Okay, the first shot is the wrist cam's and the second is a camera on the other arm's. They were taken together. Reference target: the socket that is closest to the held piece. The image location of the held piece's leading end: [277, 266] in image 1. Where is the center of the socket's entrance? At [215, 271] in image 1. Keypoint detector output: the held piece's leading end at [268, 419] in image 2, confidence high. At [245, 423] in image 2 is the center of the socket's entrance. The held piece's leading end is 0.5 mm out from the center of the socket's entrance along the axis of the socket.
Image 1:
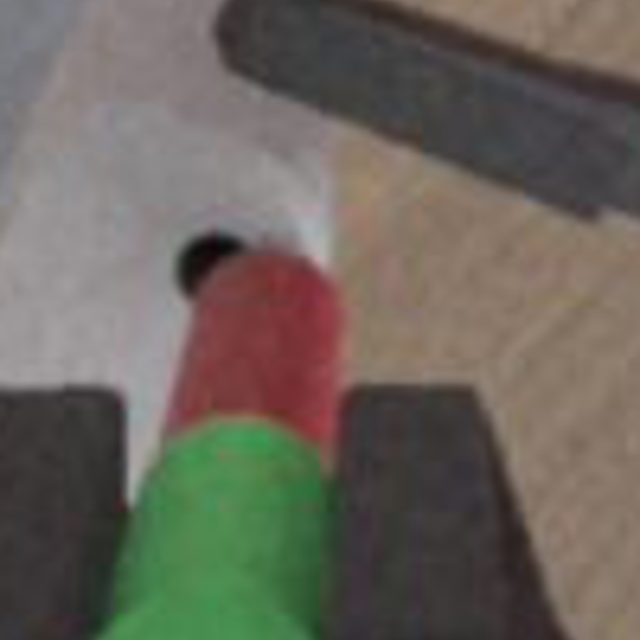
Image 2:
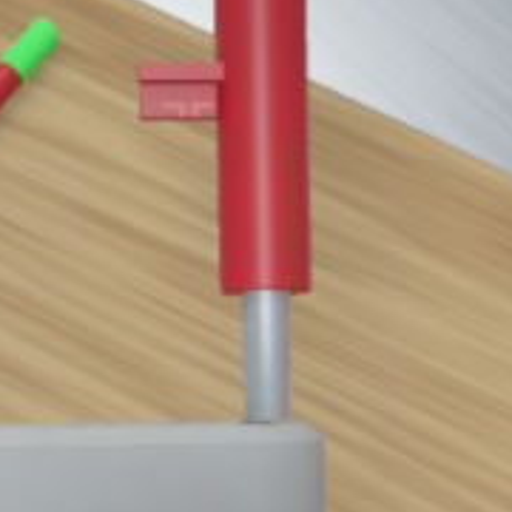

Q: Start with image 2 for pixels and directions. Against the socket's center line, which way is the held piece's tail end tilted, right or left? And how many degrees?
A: 0 degrees
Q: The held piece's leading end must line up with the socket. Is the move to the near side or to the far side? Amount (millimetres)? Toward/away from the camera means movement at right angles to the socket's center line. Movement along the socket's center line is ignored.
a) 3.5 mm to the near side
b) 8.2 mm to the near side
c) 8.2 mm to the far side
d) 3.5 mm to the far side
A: d
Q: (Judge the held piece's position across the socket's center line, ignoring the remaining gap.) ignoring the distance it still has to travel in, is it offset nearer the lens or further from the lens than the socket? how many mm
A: nearer the lens, 3.5 mm
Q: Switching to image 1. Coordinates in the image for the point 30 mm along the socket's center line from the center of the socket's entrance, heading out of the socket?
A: [195, 406]
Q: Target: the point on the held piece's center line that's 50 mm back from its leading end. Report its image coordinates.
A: [236, 514]
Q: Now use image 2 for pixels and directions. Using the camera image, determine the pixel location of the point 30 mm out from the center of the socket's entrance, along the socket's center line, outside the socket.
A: [241, 143]
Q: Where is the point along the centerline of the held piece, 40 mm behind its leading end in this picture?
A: [260, 35]
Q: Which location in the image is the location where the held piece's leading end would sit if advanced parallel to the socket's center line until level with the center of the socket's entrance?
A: [268, 424]
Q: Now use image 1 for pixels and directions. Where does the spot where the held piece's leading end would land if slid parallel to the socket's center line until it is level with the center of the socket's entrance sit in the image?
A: [277, 264]
